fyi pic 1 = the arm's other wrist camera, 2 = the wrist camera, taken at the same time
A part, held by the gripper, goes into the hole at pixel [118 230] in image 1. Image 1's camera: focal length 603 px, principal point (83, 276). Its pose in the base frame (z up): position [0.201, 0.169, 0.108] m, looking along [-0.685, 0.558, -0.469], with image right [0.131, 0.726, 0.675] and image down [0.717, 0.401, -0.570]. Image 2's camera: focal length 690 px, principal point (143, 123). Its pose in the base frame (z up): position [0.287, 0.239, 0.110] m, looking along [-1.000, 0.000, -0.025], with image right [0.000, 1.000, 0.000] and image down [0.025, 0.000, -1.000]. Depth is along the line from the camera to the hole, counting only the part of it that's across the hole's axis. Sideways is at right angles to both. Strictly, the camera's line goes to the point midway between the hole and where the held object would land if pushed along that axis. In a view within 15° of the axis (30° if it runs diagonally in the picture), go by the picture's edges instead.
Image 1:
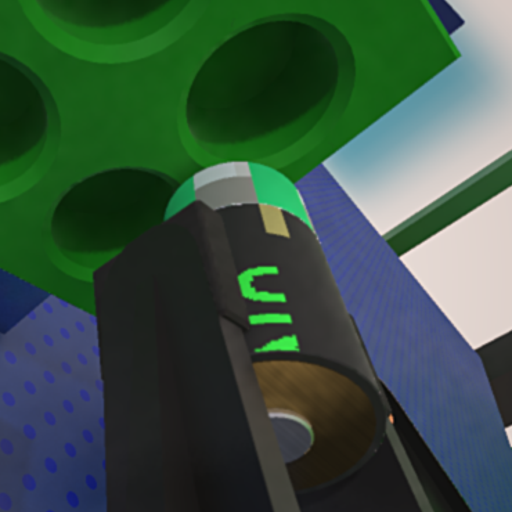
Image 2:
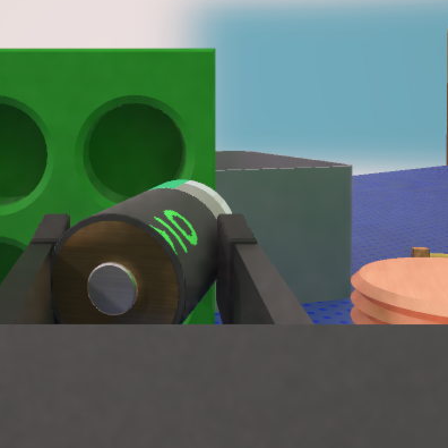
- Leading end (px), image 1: (232, 225)
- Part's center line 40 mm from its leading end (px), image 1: (261, 374)
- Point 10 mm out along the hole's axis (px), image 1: (127, 265)
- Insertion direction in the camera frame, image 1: [-0.13, -0.72, 0.68]
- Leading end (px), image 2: (184, 232)
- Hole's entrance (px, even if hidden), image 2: (134, 295)
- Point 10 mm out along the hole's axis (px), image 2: (134, 307)
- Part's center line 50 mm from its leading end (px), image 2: (113, 287)
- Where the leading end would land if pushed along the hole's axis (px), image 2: (182, 228)
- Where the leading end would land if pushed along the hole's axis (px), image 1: (223, 204)

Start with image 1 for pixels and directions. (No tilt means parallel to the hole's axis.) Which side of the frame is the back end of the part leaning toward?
Left

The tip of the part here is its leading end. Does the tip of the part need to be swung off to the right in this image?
No.

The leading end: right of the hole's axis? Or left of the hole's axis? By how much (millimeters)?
Right, 20.8 mm

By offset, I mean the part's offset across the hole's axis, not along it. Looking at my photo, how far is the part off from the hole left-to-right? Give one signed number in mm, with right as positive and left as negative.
+20.8 mm

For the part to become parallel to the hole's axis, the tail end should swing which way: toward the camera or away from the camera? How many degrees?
Away, 15 degrees

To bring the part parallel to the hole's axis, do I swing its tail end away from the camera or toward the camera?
Away

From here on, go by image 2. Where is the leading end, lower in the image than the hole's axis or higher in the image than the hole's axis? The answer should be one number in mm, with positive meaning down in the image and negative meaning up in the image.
-17.1

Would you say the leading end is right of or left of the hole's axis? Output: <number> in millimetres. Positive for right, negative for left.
12.2

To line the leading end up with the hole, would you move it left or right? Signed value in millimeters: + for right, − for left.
-12.2
